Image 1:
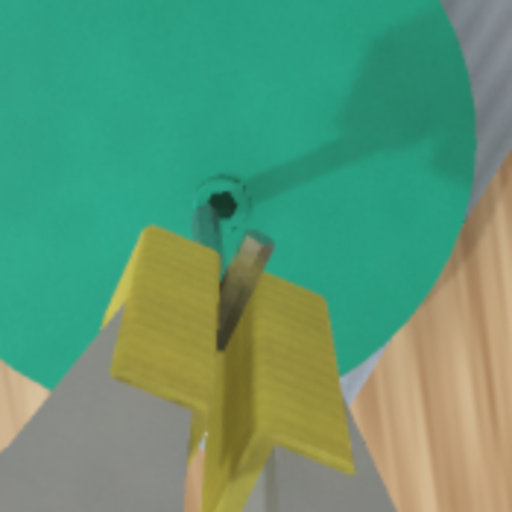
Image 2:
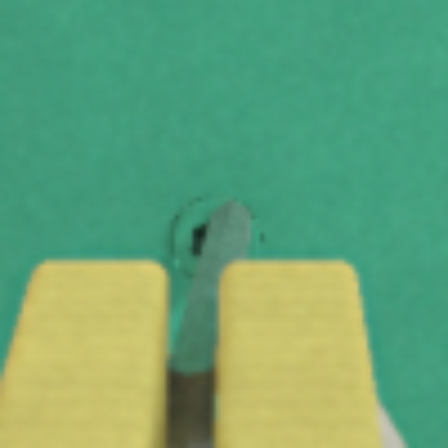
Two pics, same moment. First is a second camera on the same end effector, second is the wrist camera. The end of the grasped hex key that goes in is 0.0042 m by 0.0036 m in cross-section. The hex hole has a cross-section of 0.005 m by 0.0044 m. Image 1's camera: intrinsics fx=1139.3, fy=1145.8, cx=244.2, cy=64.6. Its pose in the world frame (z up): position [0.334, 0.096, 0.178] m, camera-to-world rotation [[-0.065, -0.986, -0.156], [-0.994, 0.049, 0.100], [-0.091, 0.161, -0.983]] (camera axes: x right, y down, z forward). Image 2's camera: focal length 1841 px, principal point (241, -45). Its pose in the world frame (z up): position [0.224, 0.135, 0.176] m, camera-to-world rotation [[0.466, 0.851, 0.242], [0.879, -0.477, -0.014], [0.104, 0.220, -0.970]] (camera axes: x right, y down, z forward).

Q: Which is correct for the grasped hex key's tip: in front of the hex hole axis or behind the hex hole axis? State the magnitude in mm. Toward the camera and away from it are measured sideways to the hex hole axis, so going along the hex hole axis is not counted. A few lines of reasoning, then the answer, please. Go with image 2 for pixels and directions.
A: Image 2: tip at (232, 220), hex hole at (215, 243)
Image 1: tip at (205, 215), hex hole at (221, 205)
Let g be the gap along the axis, d the offset away from image 2's camera, and s the offset to the right in image 2
s ≈ 1.6 mm
In image 2 it looks -2.2 mm out along the axis: 0.36 g + 0.93 d - 0.01 s = -2.2
In image 1 it looks 1.6 mm out along the axis: 0.33 g - 0.87 d - 0.36 s = 1.6
Solving: g = 0.2 mm, d = -2.4 mm
Answer: in front, 2.4 mm

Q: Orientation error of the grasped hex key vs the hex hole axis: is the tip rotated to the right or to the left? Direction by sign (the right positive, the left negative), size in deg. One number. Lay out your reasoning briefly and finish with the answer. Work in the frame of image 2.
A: Tip at (232, 220)
30 mm back along its center line: (198, 355)
If it were straight, that would be at (231, 356)
The difference has a component of 32.4 px to the left
At about 12.91 px/mm, that's 32.4 / 12.91 = 2.5 mm
Its back end leans asin(2.5 / 30) = 5° that way, so its tip points to the right
Answer: +5

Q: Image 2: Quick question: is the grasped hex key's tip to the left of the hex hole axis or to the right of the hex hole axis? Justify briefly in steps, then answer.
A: Tip at (232, 220), hex hole at (215, 243)
Gap along the axis ≈ 0.3 mm
Pushed straight in, it lands at (232, 219)
Its miss has a component of 17.1 px to the right
Scale that way ≈ 10.68 px/mm
Offset = 17.1 / 10.68 = 1.6 mm
Answer: right
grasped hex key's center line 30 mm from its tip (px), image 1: (215, 306)
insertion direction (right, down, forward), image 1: [0.00, -0.21, 0.98]
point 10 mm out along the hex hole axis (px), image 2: (213, 284)
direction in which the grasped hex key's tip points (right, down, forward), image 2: [0.08, -0.21, 0.97]
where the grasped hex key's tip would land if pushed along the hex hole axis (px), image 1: (205, 215)
